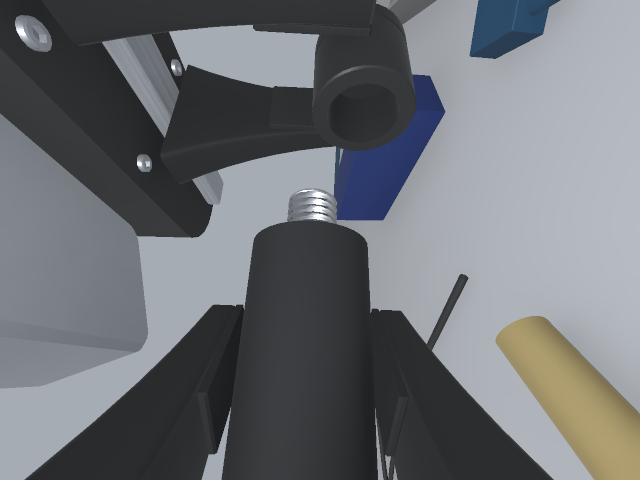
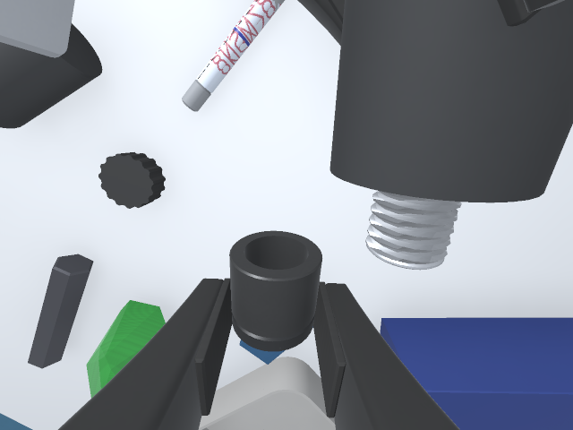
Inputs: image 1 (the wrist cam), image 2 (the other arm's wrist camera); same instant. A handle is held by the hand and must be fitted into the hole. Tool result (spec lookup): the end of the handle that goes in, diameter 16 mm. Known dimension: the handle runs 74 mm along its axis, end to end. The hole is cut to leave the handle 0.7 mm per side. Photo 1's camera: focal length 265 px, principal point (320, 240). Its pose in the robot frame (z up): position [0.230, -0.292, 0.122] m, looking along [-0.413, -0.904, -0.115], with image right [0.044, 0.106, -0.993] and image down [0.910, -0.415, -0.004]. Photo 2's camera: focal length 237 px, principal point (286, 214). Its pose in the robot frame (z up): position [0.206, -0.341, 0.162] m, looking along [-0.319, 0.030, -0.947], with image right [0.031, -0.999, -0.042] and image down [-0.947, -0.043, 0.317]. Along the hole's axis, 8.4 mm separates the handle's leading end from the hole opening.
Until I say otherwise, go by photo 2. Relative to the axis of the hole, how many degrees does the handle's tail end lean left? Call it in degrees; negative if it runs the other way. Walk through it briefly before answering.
Tip at (402, 250)
30 mm back along its center line: (436, 96)
If it were straight, that would be at (445, 97)
The difference has a component of 10.1 px left
At about 6.5 px/mm, that's 10.1 / 6.5 = 1.6 mm
Its tail end leans asin(1.6 / 30) = 3° that way, so its tip points right
=> 3
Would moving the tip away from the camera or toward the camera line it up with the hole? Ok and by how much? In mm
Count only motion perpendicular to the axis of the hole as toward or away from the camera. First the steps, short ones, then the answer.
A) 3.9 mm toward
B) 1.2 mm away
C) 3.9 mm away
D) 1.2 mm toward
Photo 2: tip at (402, 250), hole at (276, 250)
Photo 1: tip at (312, 201), hole at (362, 116)
Let g be the gap along the axis, d the offset away from photo 2's camera, and s the offset to the right in photo 2
s ≈ 29.5 mm
In photo 2 it looks 1.3 mm out along the axis: 0.86 g + 0.5 d - 0.14 s = 1.3
In photo 1 it looks -17.6 mm across the axis (right is positive): 0.88 d - 0.48 s = -17.6
Solving: g = 8.6 mm, d = -3.9 mm
=> C
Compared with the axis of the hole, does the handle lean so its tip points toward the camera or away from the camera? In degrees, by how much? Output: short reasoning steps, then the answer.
Tip at (402, 250)
30 mm back along its center line: (436, 96)
If it were straight, that would be at (445, 97)
The difference has a component of 1.1 px toward the camera
At about 2.06 px/mm, that's 1.1 / 2.06 = 0.5 mm
Its tail end leans asin(0.5 / 30) = 1° that way, so its tip points away from the camera
=> Away, 1°
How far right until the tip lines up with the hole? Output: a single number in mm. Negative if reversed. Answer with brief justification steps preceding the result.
Tip at (402, 250), hole at (276, 250)
Gap along the axis ≈ 8.4 mm
Pushed straight in, it lands at (393, 281)
Its miss has a component of 119.7 px right
Scale that way ≈ 4.06 px/mm
Offset = 119.7 / 4.06 = 29.5 mm
=> -29.5
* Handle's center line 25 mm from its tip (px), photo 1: (309, 274)
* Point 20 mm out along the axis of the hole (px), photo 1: (366, 184)
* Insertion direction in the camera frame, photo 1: [0.02, -0.92, 0.39]
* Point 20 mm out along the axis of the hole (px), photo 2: (279, 178)
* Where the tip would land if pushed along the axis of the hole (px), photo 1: (313, 180)
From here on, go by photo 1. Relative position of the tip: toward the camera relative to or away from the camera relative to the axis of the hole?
Away
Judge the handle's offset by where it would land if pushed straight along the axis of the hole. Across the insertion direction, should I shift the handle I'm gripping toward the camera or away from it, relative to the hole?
I should shift it toward the camera.
